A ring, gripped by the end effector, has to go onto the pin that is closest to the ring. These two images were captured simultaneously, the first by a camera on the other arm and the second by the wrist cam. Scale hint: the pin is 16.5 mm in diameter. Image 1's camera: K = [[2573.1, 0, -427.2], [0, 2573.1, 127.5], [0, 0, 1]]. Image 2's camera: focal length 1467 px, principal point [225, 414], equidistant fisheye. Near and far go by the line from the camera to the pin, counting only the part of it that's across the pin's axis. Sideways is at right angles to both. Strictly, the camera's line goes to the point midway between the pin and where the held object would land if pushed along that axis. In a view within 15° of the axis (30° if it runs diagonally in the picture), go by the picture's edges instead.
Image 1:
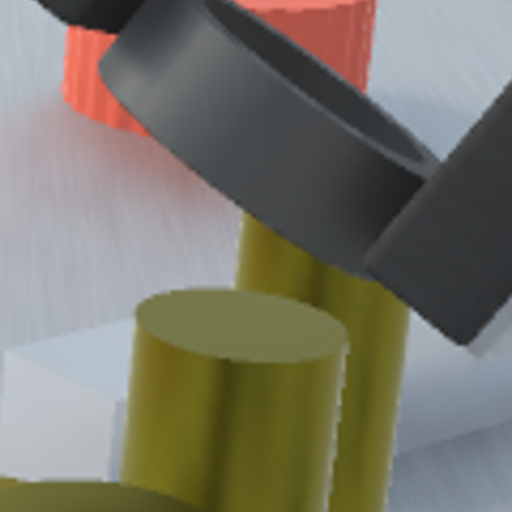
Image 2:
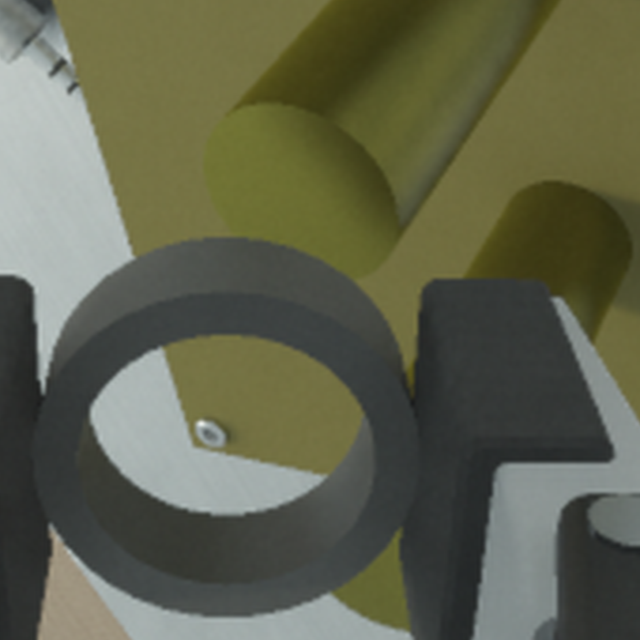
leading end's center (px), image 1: [237, 169]
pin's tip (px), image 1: [240, 323]
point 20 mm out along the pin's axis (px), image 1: [267, 80]
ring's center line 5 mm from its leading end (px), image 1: [280, 117]
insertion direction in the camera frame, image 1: [-0.03, 0.96, 0.28]
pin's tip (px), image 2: [298, 196]
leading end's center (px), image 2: [226, 400]
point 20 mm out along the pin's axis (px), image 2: [167, 364]
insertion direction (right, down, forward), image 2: [0.47, -0.66, 0.59]
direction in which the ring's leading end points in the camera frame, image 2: [0.00, -0.52, 0.86]
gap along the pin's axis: 14.9 mm
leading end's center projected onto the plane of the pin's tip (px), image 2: [315, 277]
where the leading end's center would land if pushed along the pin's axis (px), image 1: [217, 355]
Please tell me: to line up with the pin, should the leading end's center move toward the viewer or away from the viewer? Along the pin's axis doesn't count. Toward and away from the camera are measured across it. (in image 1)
away
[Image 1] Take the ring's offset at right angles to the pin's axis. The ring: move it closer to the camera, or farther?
Farther
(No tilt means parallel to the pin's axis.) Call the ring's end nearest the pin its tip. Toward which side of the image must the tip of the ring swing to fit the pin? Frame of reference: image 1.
Right
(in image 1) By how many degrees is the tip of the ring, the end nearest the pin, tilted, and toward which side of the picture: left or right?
32° to the left
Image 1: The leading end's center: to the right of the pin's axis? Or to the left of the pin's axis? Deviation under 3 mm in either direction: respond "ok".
ok
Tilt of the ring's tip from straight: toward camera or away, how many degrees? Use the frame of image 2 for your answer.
Away, 28°
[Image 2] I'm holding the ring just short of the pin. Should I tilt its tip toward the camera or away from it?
Toward the camera.
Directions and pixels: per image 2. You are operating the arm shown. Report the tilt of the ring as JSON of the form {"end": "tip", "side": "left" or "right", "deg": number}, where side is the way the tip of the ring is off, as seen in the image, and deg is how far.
{"end": "tip", "side": "left", "deg": 16}
